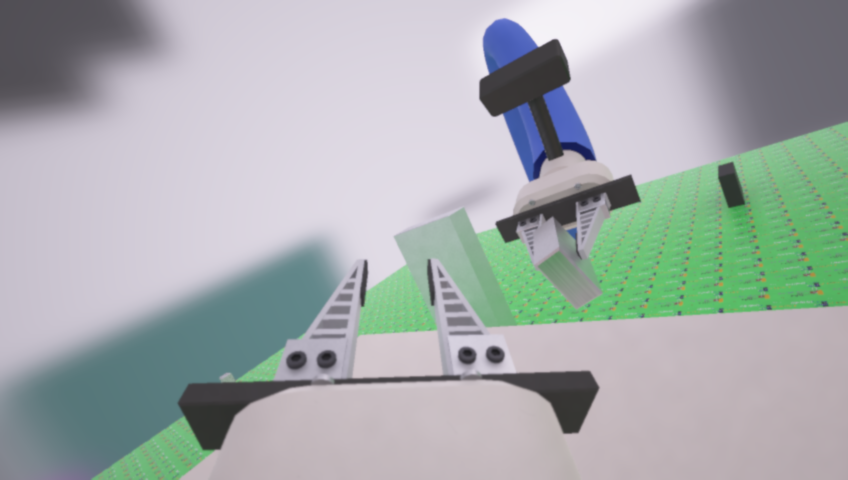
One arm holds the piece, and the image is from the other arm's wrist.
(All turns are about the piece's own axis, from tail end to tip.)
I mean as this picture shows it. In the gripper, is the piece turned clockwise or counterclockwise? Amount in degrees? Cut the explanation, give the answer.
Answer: counterclockwise, 19°
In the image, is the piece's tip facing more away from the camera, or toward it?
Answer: toward
